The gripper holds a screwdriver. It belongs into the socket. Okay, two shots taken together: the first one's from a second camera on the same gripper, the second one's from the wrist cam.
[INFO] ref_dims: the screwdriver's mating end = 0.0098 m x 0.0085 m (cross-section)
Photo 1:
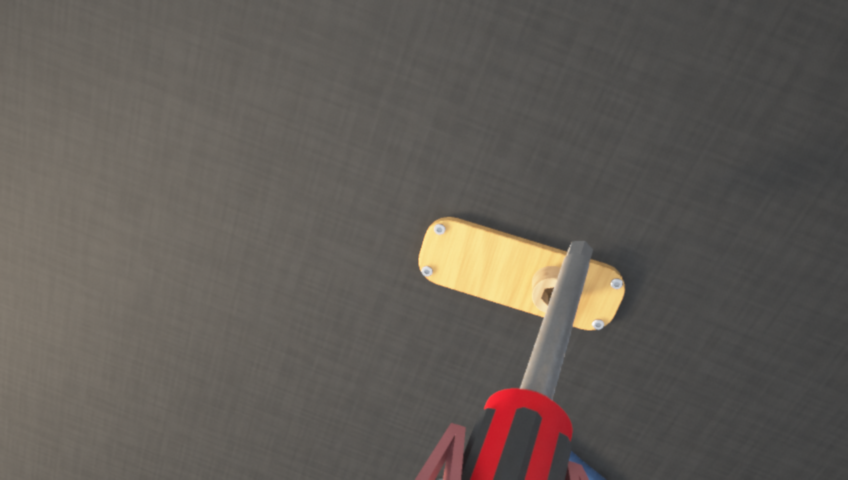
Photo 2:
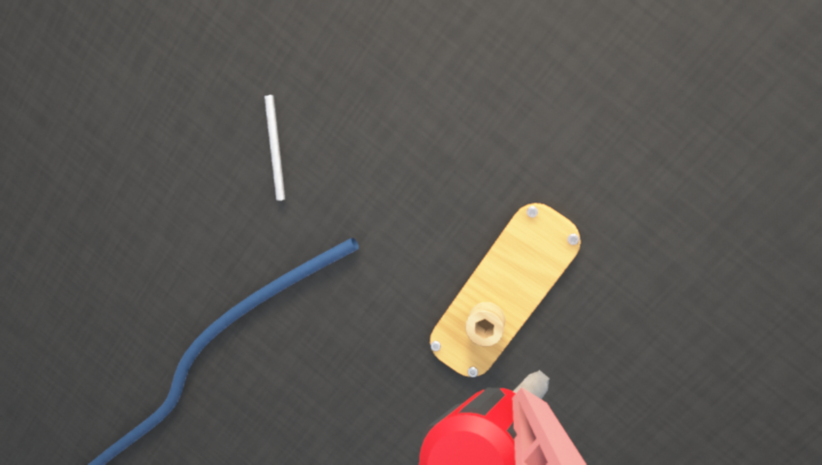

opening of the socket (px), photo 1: (552, 296)
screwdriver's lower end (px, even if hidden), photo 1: (580, 249)
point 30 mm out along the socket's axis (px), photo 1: (555, 333)
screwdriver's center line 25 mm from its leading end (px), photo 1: (568, 287)
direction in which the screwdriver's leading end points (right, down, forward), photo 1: [0.36, -0.54, 0.76]
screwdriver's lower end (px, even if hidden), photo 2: (538, 381)
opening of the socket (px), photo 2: (484, 328)
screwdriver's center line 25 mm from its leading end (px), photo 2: (530, 392)
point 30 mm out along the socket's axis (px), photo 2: (476, 355)
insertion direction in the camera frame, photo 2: [0.22, -0.20, 0.95]
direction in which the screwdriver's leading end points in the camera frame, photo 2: [0.33, 0.08, 0.94]
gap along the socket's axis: 14.4 mm
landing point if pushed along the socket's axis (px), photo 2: (539, 367)
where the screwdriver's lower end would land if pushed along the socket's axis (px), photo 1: (577, 235)

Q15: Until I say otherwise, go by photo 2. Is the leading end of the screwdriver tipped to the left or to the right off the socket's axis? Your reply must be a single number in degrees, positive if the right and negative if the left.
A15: 9

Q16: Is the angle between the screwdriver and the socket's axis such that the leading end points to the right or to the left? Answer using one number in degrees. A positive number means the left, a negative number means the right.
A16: -9

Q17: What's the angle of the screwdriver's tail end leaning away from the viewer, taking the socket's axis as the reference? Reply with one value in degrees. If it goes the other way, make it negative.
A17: -15

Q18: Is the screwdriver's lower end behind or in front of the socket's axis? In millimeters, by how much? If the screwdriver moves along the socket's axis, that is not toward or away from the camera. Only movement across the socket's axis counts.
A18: behind, 13.5 mm

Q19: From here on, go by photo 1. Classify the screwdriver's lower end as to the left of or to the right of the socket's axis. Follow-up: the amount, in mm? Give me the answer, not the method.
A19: right, 13.7 mm

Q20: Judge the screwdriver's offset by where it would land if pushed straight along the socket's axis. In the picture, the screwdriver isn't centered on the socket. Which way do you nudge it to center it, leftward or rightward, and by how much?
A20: Leftward, 13.7 mm

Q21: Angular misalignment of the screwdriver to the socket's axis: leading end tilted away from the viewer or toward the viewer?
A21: toward

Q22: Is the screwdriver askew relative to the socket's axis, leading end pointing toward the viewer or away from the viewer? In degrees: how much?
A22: toward, 9°
